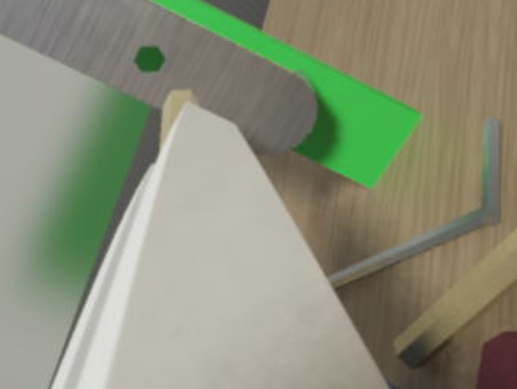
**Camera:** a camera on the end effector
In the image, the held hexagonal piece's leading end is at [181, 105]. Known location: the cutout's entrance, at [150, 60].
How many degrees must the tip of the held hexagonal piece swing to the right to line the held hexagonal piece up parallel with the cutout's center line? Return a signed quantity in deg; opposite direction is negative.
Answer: -0.8
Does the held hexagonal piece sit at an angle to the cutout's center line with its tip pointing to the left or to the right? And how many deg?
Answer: Right, 0.8 degrees
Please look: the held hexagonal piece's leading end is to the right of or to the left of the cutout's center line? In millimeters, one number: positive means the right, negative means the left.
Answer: 8.9
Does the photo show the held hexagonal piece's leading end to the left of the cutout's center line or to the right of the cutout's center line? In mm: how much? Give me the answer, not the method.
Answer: Right, 8.9 mm
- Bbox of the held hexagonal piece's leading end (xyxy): [165, 90, 197, 118]
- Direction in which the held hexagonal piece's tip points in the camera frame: [0.01, -0.27, 0.96]
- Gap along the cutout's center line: 34.5 mm
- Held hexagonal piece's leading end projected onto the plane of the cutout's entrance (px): [179, 61]
